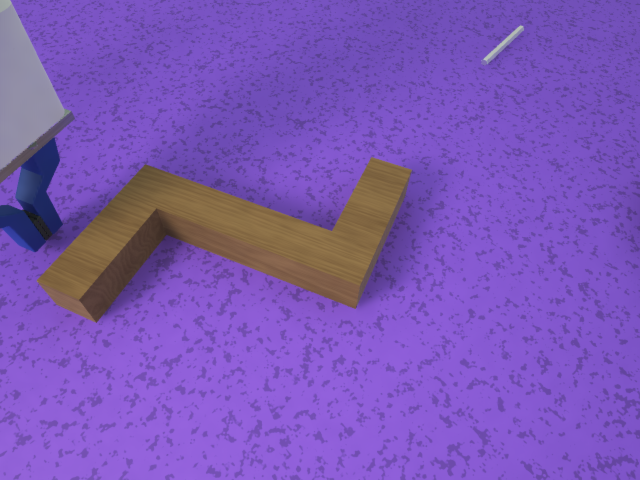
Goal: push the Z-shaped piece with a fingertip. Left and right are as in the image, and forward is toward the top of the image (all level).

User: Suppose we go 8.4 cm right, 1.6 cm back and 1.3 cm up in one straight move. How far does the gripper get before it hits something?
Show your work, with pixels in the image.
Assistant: Path of the gripper's tip: (41, 234) to (179, 246)
Height above the table: 0.8 cm to 2.1 cm
After 2.8 cm, a finger hits the Z-shaped piece at (89, 246).
Answer: About 2.8 cm
